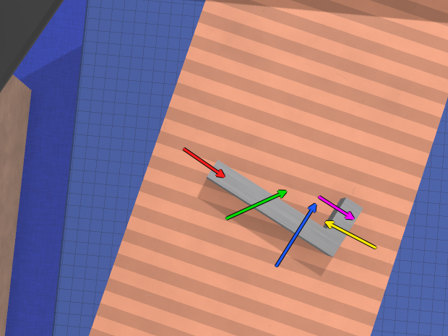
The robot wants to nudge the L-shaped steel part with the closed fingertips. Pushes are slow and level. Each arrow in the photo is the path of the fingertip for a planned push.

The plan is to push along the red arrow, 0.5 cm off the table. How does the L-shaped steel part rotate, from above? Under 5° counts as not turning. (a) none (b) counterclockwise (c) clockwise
a
